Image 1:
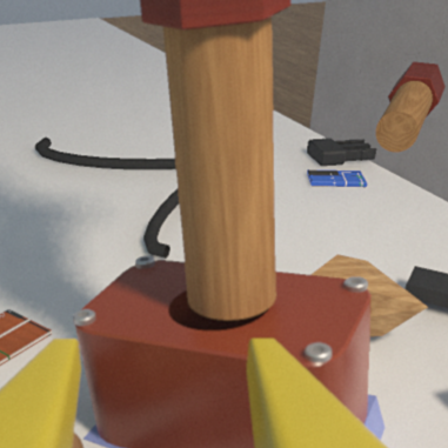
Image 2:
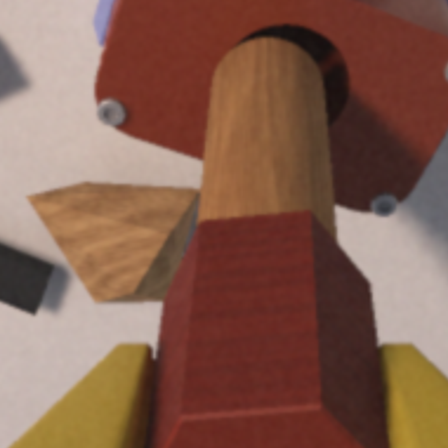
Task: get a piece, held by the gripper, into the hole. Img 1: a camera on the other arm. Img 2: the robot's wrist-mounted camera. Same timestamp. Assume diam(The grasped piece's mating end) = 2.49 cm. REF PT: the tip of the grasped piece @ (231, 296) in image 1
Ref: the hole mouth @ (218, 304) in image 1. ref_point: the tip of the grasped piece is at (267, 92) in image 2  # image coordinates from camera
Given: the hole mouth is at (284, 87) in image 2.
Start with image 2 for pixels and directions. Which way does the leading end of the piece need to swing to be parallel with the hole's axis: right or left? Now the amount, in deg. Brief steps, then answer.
Leading end at (267, 92)
50 mm back along its center line: (266, 212)
If it were straight, that would be at (273, 220)
The difference has a component of 6.2 px left
At about 5.46 px/mm, that's 6.2 / 5.46 = 1.1 mm
Its rear end leans asin(1.1 / 50) = 1° that way, so its leading end points right
=> left, 1 degree
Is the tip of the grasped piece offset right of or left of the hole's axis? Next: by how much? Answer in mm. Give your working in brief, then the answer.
Leading end at (267, 92), hole at (284, 87)
Gap along the axis ≈ 2.4 mm
Pushed straight in, it lands at (267, 87)
Its miss has a component of 17.2 px left
Scale that way ≈ 4.48 px/mm
Offset = 17.2 / 4.48 = 3.8 mm
=> left, 3.8 mm
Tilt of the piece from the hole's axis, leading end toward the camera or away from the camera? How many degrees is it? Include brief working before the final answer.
Leading end at (267, 92)
50 mm back along its center line: (266, 212)
If it were straight, that would be at (273, 220)
The difference has a component of 7.7 px toward the camera
At about 4.57 px/mm, that's 7.7 / 4.57 = 1.7 mm
Its rear end leans asin(1.7 / 50) = 2° that way, so its leading end points away from the camera
=> away, 2 degrees
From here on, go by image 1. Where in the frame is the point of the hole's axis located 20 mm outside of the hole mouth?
(212, 240)
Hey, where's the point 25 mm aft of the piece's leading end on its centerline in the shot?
(227, 214)
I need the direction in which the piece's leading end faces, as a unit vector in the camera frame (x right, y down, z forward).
[0.10, 0.84, 0.54]
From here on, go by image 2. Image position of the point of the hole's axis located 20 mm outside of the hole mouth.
(287, 131)
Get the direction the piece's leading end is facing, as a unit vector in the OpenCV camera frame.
[0.00, -0.64, 0.77]
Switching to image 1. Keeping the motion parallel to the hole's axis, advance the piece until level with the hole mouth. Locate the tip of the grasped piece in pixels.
(232, 304)
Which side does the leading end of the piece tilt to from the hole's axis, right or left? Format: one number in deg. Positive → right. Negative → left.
-1
